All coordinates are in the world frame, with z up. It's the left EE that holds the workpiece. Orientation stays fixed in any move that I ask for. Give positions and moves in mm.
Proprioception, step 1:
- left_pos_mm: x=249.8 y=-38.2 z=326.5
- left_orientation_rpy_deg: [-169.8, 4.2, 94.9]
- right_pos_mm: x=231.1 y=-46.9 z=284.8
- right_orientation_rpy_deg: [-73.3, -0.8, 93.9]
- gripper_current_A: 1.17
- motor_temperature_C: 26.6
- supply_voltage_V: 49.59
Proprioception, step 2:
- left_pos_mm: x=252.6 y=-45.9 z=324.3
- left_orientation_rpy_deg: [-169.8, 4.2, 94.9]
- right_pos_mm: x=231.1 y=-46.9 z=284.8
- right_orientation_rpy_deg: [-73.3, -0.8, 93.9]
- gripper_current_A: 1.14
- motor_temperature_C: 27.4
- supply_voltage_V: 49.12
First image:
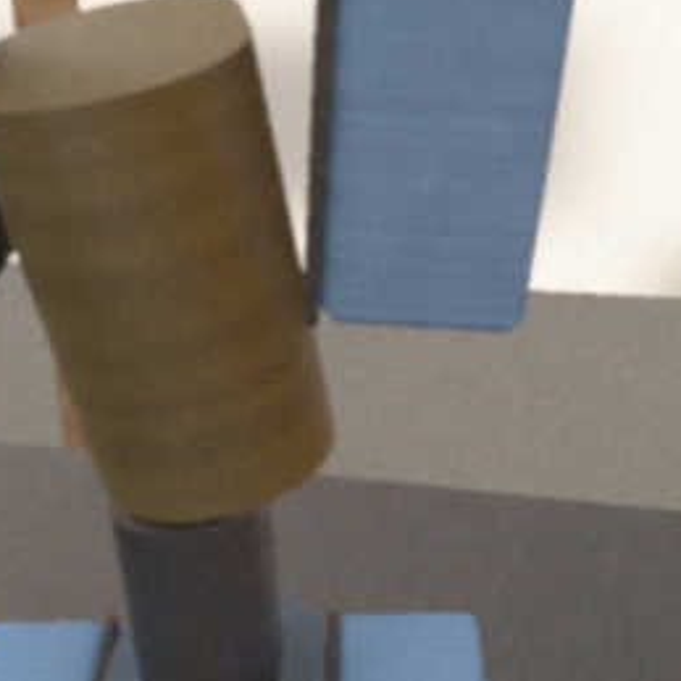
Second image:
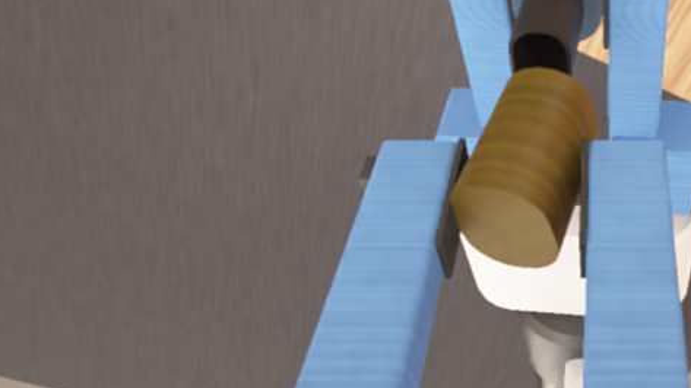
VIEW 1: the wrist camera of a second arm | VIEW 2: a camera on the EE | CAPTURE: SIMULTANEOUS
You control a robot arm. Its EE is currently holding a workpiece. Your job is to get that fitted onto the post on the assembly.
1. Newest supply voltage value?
49.12 V
